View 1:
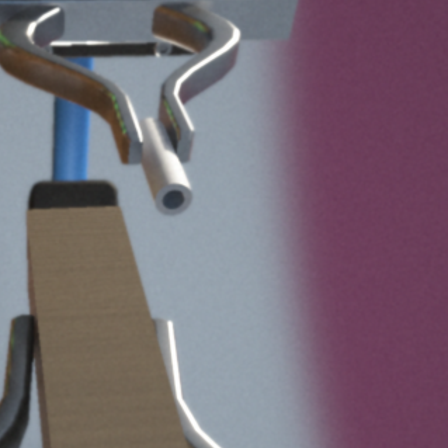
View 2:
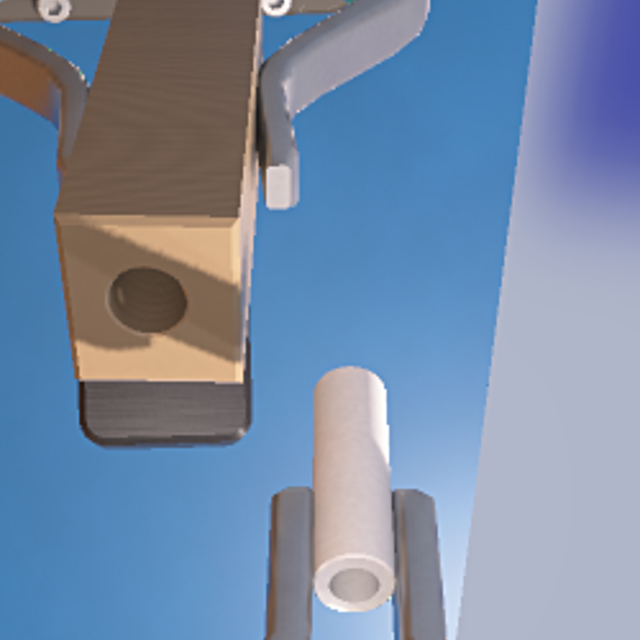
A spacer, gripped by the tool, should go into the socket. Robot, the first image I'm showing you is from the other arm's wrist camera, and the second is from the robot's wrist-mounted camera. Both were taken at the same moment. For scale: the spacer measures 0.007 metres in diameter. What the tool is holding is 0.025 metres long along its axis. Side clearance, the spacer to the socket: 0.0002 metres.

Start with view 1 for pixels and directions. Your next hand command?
Move the spacer 21 mm left and 2 mm farther from the camera. Then guide it straight in.

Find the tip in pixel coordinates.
(173, 199)

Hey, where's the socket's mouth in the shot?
(69, 250)

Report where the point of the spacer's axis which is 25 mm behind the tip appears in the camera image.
(148, 134)

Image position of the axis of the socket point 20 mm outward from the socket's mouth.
(59, 192)

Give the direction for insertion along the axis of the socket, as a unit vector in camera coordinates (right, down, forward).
[0.10, 0.68, -0.73]

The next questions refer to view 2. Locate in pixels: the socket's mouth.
(147, 302)

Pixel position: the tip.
(349, 395)

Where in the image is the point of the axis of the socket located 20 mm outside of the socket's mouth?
(122, 439)

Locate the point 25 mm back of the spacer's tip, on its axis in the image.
(354, 581)

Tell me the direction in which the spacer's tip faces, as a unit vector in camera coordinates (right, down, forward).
[0.00, -0.68, 0.74]

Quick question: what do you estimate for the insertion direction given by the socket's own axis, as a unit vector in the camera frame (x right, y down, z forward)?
[0.01, -0.68, 0.74]

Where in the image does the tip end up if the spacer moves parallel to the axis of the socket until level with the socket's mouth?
(348, 376)

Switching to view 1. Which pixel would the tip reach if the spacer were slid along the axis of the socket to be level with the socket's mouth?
(176, 208)
